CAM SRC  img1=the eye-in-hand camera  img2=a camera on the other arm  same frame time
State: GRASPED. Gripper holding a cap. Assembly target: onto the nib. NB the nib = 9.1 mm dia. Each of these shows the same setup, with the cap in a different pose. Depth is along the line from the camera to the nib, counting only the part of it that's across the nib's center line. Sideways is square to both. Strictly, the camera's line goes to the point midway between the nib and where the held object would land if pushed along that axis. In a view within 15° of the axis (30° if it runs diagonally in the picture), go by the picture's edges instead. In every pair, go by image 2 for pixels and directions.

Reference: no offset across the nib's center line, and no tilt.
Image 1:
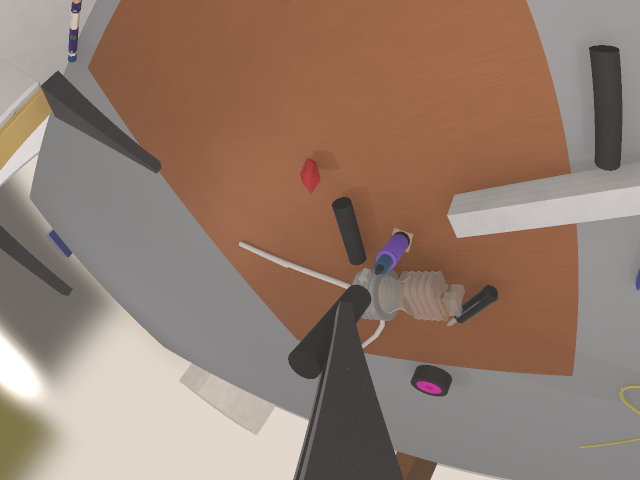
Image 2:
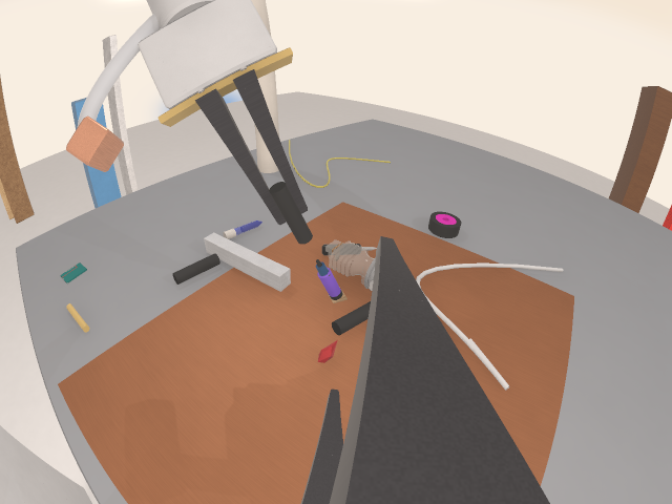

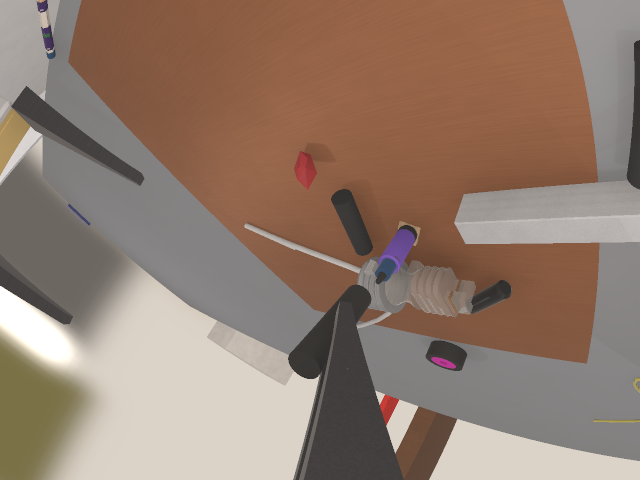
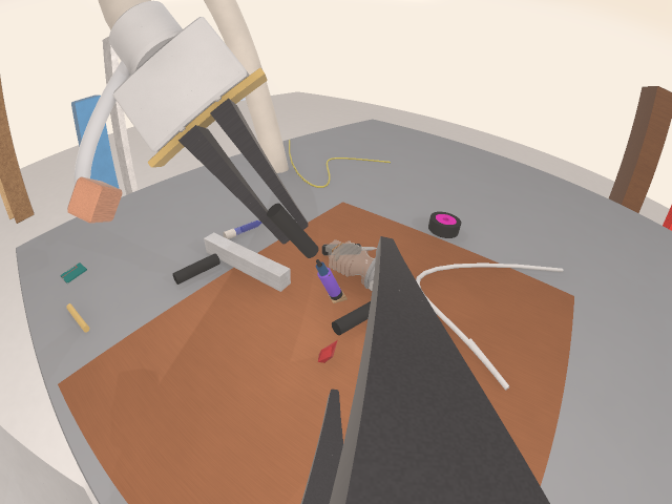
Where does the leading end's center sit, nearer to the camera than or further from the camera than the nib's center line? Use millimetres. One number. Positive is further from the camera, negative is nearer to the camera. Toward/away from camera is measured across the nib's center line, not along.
-4.1
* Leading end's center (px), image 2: (312, 251)
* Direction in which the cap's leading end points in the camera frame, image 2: [0.48, 0.57, 0.67]

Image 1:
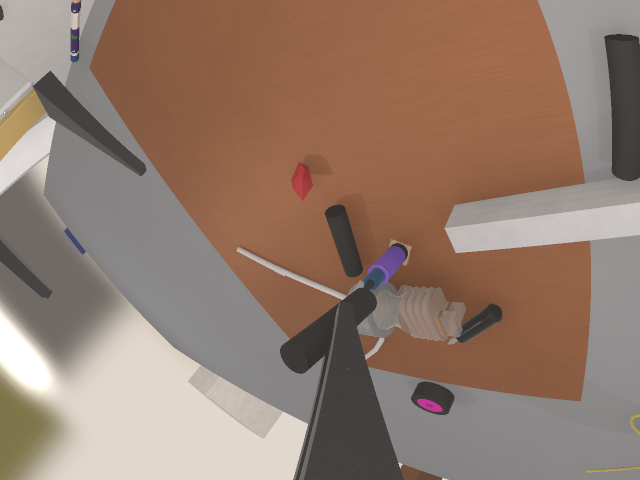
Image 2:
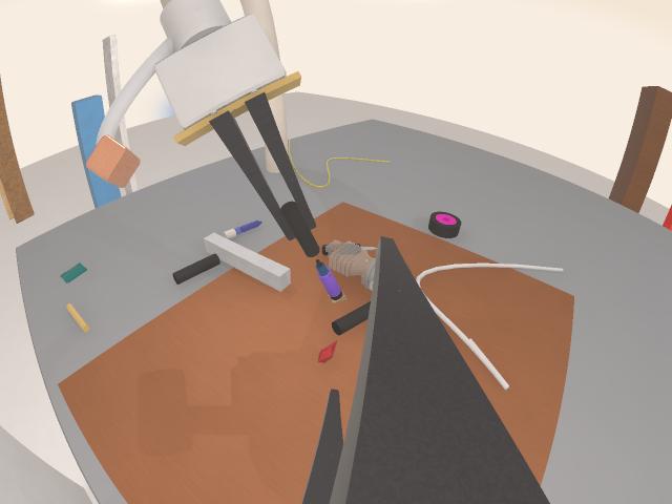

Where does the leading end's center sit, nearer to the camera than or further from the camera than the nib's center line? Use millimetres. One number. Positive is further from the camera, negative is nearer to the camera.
3.6
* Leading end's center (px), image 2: (312, 251)
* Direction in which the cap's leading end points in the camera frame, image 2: [0.29, 0.61, 0.74]

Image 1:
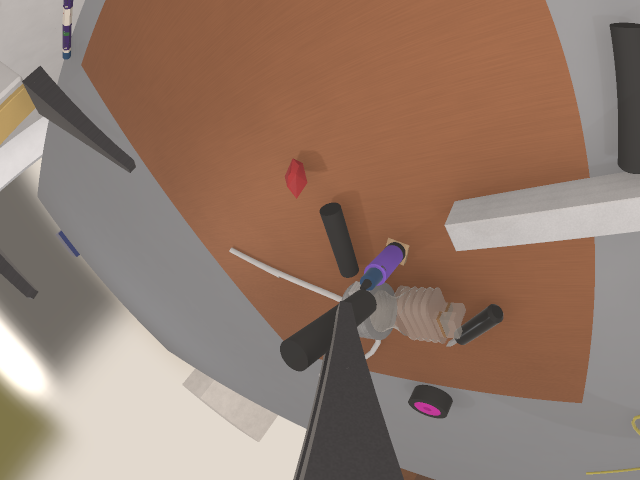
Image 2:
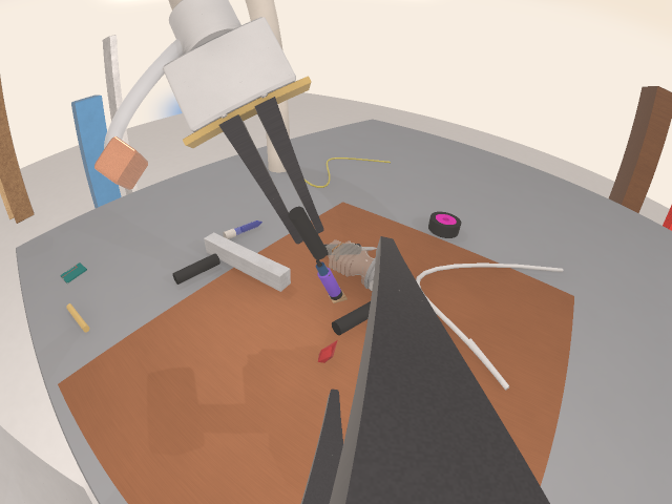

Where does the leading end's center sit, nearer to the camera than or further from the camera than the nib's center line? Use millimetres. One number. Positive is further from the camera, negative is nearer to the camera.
3.7
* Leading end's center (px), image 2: (320, 253)
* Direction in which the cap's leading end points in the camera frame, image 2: [0.31, 0.58, 0.75]

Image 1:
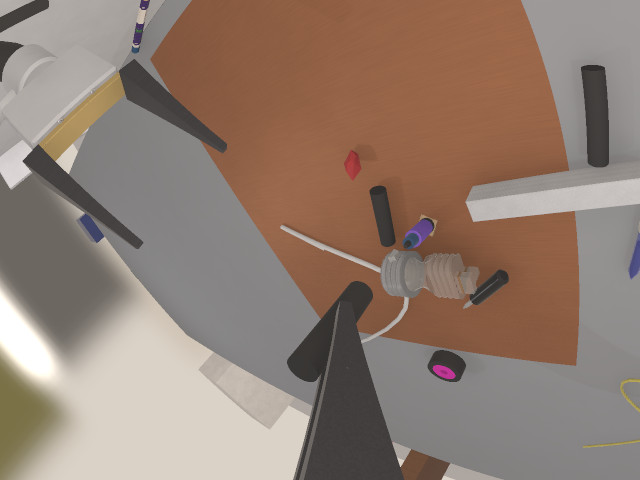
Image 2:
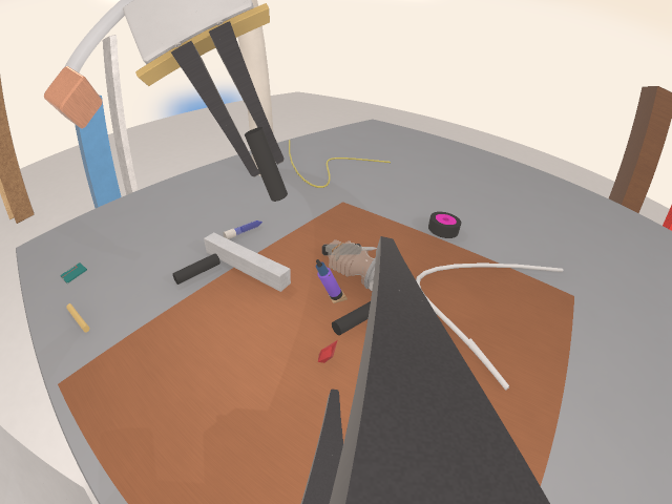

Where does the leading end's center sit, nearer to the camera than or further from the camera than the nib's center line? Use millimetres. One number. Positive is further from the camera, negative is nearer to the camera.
2.3
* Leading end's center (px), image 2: (279, 196)
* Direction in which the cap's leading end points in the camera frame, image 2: [0.26, 0.76, 0.59]

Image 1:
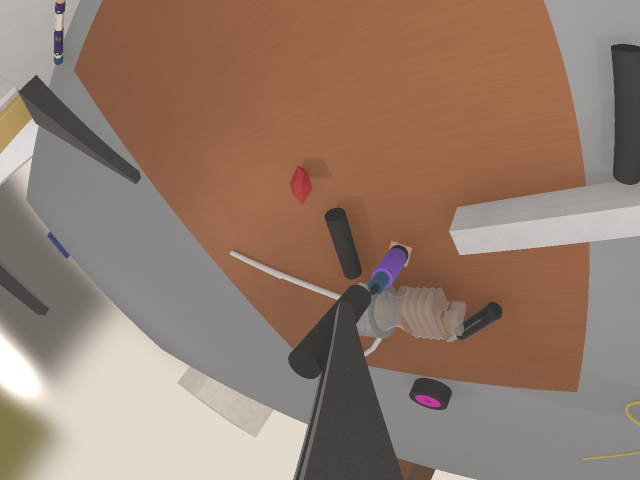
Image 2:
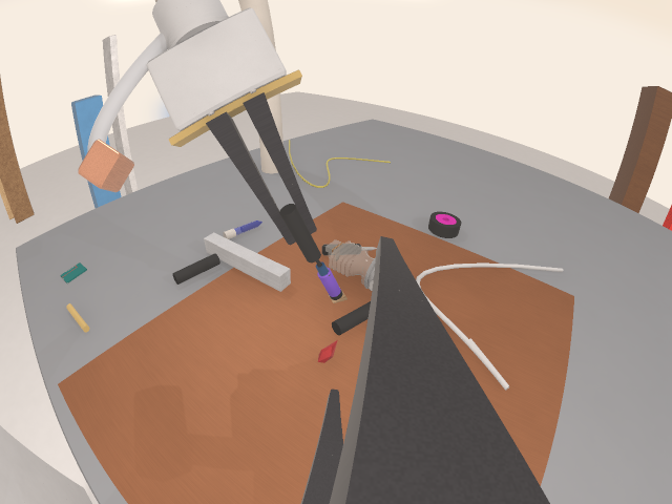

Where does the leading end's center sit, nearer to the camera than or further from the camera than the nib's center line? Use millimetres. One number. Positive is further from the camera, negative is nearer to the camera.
-3.9
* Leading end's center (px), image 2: (313, 257)
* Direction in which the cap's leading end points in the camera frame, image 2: [0.32, 0.67, 0.67]
